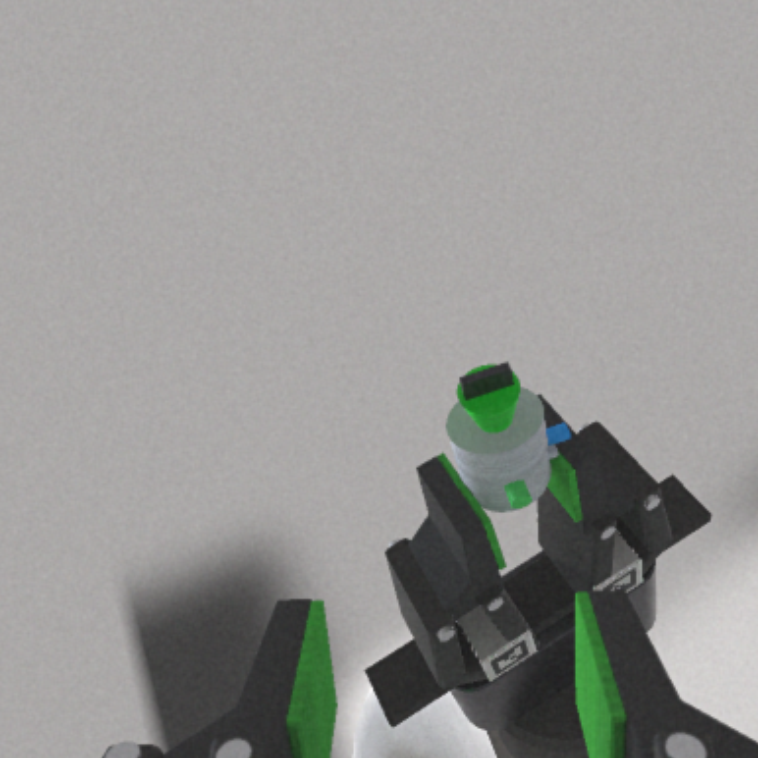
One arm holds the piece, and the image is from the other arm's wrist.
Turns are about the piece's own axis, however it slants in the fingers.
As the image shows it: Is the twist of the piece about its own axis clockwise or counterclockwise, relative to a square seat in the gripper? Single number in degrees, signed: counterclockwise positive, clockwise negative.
-14

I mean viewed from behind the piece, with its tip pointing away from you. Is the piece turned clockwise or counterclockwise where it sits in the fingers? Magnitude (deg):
counterclockwise, 14 degrees

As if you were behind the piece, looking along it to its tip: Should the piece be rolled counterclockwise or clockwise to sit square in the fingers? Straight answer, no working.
clockwise

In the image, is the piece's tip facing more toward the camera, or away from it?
toward
